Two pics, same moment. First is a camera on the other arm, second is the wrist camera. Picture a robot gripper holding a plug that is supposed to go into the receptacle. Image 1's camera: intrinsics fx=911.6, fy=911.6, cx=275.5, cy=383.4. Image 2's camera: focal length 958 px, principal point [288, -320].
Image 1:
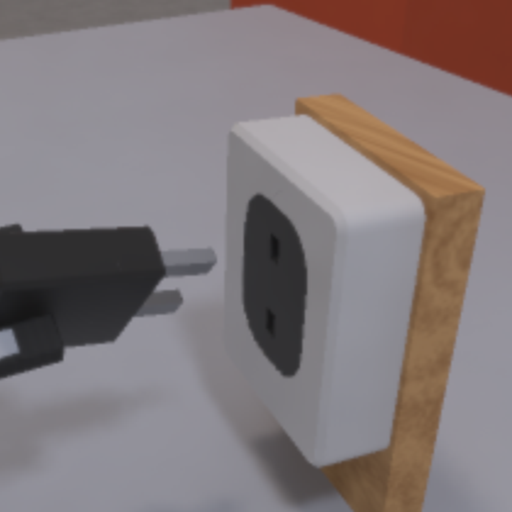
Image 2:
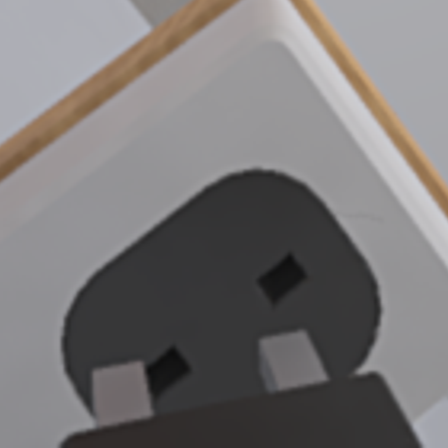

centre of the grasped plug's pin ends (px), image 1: [194, 281]
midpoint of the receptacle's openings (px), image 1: [272, 287]
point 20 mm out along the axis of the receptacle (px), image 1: [201, 301]
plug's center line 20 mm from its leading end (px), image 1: [123, 287]
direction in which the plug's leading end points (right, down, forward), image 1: [0.83, -0.14, 0.55]
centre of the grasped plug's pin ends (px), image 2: [201, 363]
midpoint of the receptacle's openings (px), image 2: [223, 326]
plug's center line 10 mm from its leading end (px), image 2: [215, 414]
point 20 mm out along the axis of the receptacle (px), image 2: [223, 421]
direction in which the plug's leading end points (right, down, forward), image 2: [-0.26, 0.06, 0.96]
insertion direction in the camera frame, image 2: [-0.07, 0.05, 1.00]
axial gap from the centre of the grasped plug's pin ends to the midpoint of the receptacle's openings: 19.0 mm
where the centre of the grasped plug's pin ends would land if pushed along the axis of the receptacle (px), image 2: [203, 280]
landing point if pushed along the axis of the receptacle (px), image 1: [260, 269]

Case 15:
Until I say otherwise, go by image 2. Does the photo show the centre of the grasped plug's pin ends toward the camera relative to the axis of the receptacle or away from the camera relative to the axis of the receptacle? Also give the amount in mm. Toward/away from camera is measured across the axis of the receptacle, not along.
6.9 mm toward

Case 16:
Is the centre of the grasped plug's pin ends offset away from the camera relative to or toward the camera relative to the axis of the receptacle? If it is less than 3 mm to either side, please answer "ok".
toward

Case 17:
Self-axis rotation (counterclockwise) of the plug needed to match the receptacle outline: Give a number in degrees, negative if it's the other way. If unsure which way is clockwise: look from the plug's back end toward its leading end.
35

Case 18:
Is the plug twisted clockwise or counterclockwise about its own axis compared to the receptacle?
clockwise

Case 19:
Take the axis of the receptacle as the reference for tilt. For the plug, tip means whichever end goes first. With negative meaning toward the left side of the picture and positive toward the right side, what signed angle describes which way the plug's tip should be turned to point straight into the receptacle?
+11°

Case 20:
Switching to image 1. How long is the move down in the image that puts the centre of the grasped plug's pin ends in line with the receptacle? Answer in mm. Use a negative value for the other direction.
5.3

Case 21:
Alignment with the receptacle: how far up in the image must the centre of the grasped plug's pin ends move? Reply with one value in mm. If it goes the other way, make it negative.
-5.3
